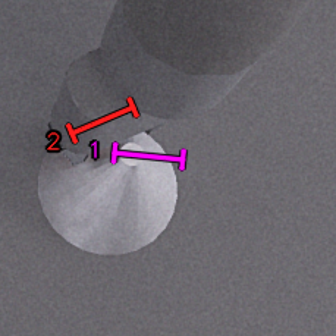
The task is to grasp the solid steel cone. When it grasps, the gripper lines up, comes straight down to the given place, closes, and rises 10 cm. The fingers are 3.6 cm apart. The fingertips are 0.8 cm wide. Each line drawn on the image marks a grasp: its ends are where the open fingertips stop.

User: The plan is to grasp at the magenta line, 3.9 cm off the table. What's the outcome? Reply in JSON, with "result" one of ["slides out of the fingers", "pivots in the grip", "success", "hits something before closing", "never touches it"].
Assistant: {"result": "hits something before closing"}
